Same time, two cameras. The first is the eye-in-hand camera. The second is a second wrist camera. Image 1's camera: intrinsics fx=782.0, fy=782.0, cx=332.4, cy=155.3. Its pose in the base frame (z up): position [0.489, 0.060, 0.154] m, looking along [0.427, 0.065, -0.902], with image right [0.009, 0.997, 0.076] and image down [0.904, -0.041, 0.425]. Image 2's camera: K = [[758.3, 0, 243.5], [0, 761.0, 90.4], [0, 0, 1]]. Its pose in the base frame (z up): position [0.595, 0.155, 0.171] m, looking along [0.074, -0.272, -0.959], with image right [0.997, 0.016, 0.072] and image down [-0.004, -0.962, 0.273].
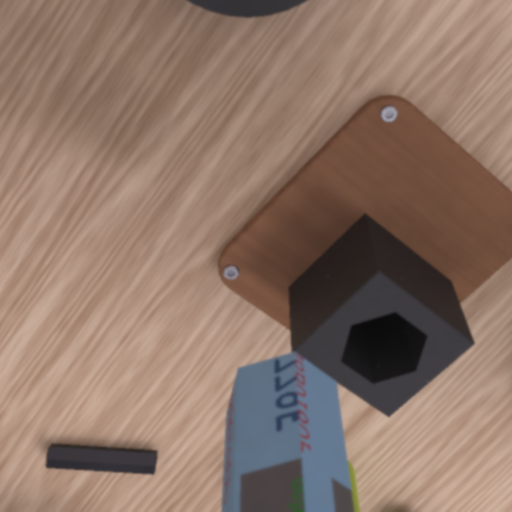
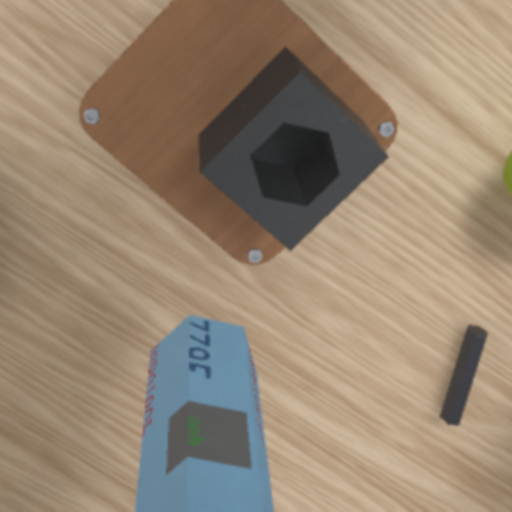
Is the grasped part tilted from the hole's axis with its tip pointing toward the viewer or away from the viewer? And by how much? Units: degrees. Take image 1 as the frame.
away, 0.6°

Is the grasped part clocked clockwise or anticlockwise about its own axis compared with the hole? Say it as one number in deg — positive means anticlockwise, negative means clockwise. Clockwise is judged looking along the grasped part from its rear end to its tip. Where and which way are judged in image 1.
-1.6

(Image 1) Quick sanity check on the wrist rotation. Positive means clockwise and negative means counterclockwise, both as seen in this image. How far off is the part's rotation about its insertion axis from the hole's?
1.6°

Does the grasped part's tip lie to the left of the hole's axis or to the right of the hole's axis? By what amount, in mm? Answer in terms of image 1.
left, 24 mm

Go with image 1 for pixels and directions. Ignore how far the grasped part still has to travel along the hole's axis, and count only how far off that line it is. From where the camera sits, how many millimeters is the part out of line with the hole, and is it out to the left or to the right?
24 mm, to the left

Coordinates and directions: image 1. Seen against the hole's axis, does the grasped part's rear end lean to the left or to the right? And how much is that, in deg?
right, 0.7°

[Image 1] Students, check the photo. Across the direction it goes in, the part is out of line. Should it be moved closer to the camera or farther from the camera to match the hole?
Farther
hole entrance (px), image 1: (384,348)
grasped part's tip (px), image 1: (281,397)
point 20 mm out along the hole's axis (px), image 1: (395,402)
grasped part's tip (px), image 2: (204,361)
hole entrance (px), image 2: (295,165)
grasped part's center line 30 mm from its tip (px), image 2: (206,468)
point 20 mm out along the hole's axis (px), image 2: (307,197)
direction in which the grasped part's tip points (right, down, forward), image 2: [-0.06, -0.26, 0.96]
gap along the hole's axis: 42 mm
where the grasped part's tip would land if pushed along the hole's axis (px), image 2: (200,262)
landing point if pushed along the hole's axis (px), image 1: (278,276)
